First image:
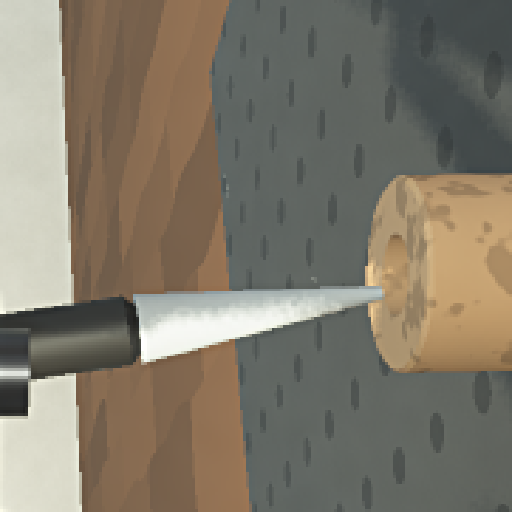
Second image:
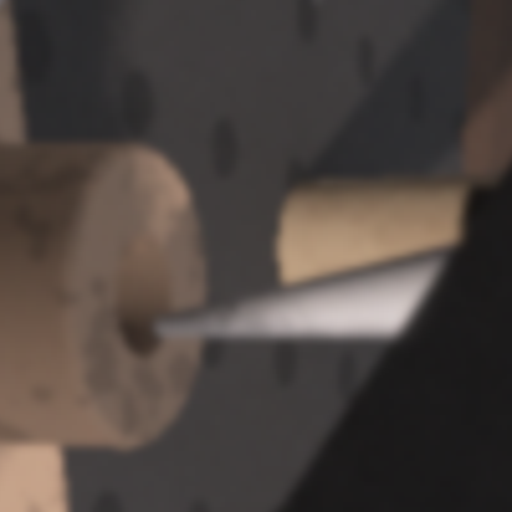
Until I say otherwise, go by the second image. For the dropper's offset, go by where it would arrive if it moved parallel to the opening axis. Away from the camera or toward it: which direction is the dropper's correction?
Away from the camera.

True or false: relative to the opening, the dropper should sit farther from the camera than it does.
True

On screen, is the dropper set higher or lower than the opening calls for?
lower

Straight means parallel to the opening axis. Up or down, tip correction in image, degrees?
Up 7.4°

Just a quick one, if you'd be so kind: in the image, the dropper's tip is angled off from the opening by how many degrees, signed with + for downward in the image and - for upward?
+7.4°

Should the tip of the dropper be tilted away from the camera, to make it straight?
No

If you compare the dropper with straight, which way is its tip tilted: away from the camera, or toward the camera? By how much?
Away from the camera, 4.2 degrees

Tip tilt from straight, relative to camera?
4.2° away from the camera.
